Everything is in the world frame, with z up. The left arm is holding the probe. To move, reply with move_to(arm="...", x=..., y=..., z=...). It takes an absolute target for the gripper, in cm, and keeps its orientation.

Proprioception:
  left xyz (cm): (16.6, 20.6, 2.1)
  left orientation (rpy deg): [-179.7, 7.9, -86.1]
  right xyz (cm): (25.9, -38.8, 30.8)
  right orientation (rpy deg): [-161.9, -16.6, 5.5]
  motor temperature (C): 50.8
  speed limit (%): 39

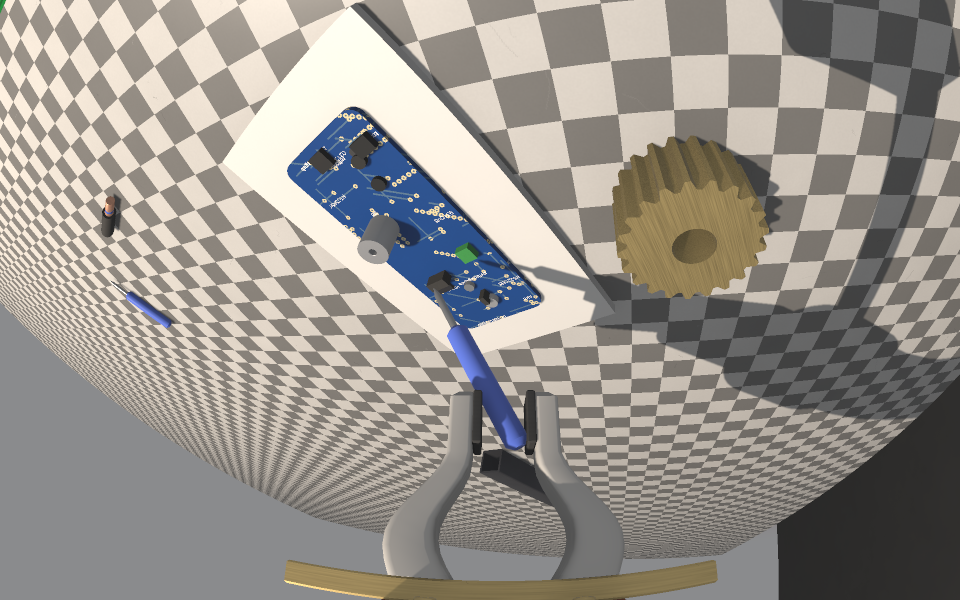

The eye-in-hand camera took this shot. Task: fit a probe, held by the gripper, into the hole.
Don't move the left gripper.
move_to(arm="left", x=16.6, y=20.6, z=2.1)
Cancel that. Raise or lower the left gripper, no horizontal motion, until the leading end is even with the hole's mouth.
move_to(arm="left", x=16.6, y=20.6, z=1.5)
